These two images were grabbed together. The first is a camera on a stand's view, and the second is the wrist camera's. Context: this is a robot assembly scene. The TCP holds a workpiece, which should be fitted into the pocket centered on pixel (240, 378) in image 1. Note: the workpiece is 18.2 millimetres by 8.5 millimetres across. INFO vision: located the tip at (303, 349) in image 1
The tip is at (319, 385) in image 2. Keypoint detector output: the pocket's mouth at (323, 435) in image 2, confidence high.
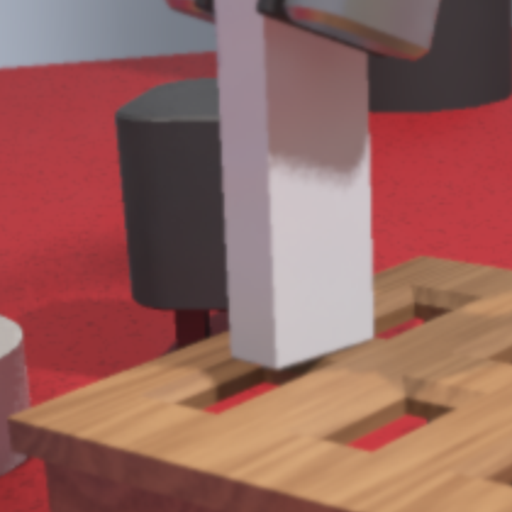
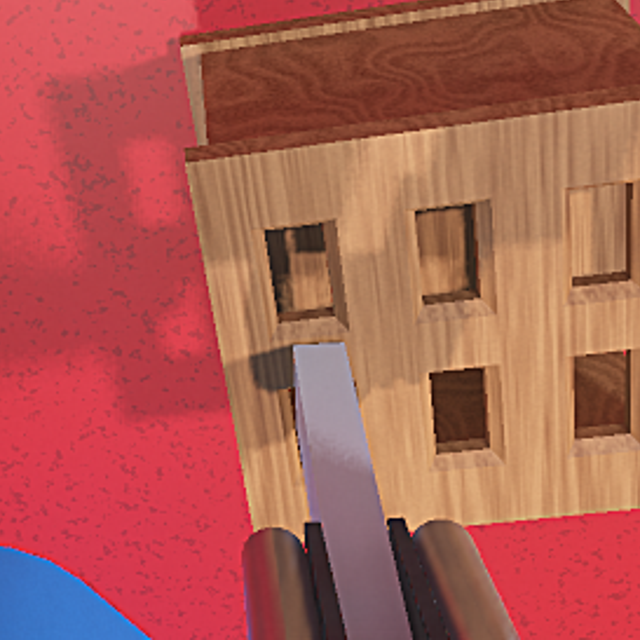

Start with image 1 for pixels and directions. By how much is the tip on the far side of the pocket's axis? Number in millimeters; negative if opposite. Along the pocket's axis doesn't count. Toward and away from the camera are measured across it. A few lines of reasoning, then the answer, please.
Image 1: tip at (303, 349), pocket at (240, 378)
Image 2: tip at (319, 385), pocket at (323, 435)
Let g be the gap along the axis, d the offset away from image 1's camera, and s the offset to the right in image 1
s ≈ 8.5 mm
In image 1 it looks 3.1 mm out along the axis: 0.95 g + 0.32 d - 0.01 s = 3.1
In image 2 it looks -7.8 mm out along the axis: 0.72 g - 0.52 d - 0.46 s = -7.8
Solving: g = 0.6 mm, d = 8.3 mm
=> 8.3

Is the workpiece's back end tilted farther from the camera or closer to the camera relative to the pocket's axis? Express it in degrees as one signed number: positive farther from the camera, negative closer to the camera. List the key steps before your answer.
If it were straight, the workpiece would be seen about 72° from end-on
It's seen about 74° from end-on
Its back end leans 74 - 72 = 2° farther from the camera, so its tip points closer to the camera
=> 2

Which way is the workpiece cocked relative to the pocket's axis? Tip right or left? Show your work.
Tip at (303, 349)
30 mm back along its center line: (295, 125)
If it were straight, that would be at (289, 127)
The difference has a component of 6.6 px right
At about 7.82 px/mm, that's 6.6 / 7.82 = 0.8 mm
Its back end leans asin(0.8 / 30) = 2° that way, so its tip points left
=> Left

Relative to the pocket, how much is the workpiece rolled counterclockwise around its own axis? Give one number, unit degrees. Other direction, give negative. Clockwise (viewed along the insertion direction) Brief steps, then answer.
Across its tip, its midline runs from (256, 364) to (348, 335)
Matched to the pocket, that would run from (260, 365) to (344, 334)
So it's rolled about 5° clockwise
=> -5
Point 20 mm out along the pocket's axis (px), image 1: (228, 227)
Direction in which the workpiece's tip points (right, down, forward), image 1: [0.01, 0.96, 0.28]
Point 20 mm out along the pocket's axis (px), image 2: (340, 532)
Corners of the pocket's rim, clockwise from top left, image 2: (289, 397), (345, 390), (355, 472), (302, 477)
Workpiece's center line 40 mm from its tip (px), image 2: (358, 589)
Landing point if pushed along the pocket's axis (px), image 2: (319, 383)
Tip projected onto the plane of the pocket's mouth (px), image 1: (303, 353)
